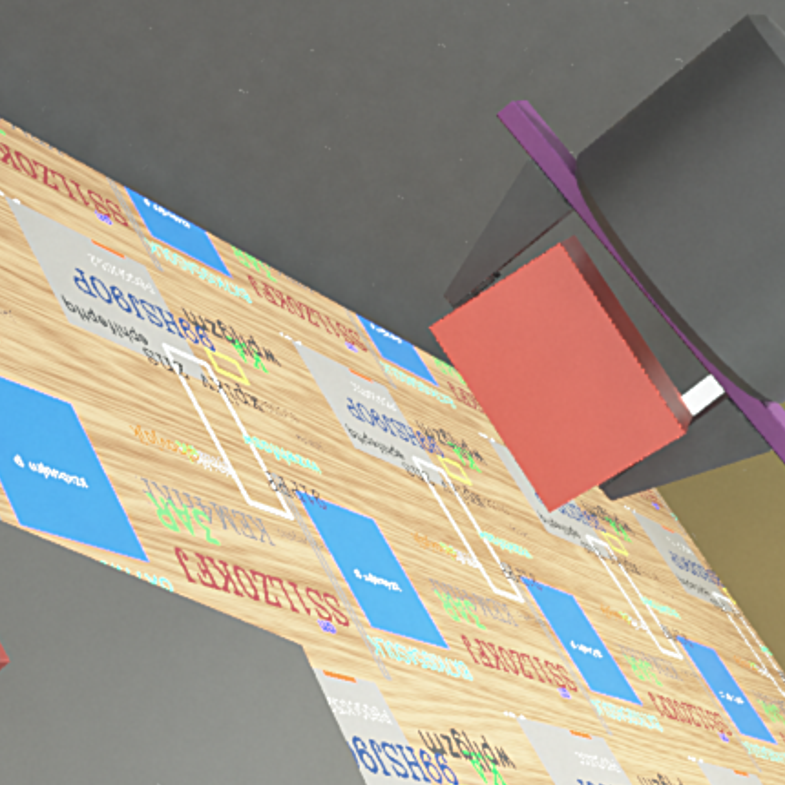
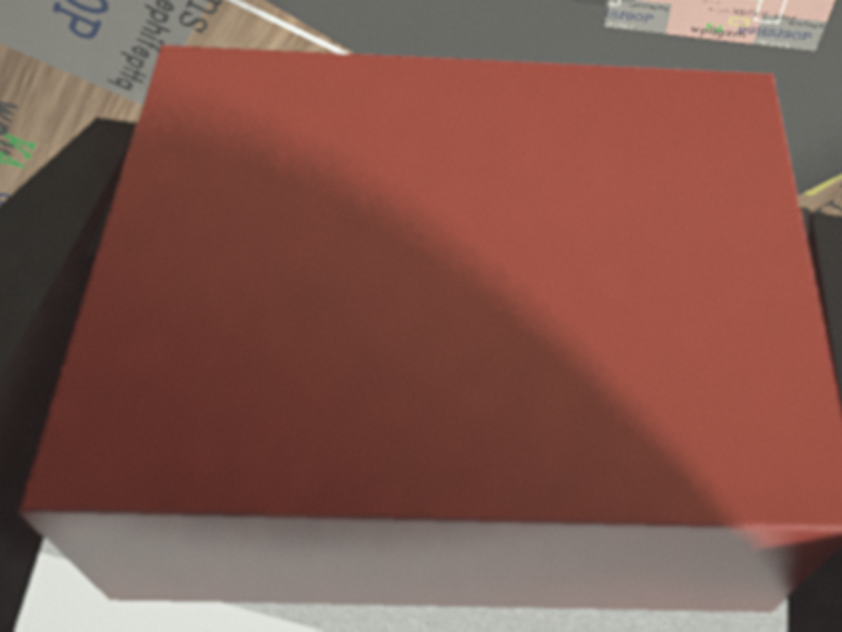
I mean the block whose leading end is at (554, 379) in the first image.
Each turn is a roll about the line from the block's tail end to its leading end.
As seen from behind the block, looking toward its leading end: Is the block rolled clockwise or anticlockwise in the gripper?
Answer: anticlockwise
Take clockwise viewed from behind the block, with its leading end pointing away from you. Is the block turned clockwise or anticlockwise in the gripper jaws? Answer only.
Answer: anticlockwise
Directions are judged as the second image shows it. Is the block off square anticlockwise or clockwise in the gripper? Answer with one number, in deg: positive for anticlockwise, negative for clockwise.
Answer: 6
